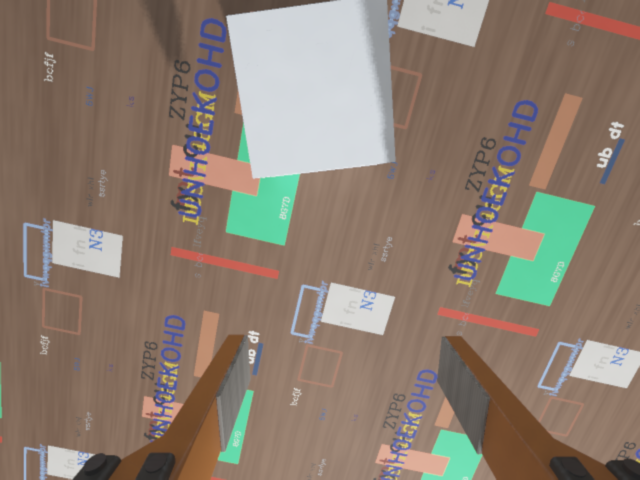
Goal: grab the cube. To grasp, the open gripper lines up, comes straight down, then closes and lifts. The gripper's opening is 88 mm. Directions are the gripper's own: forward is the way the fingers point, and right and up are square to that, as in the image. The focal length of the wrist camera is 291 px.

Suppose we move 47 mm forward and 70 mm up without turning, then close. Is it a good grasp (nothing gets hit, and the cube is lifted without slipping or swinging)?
No

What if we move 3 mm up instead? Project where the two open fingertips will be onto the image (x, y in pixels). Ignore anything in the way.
[249, 352] and [439, 353]

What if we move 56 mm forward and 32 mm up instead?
[268, 257] and [409, 258]

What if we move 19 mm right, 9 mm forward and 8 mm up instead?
[291, 331] and [471, 332]

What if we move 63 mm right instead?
[385, 358] and [576, 359]

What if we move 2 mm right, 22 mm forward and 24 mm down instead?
[264, 370] and [422, 371]

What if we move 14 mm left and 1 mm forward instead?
[220, 355] and [408, 357]

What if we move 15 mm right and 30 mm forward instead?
[289, 324] and [445, 325]
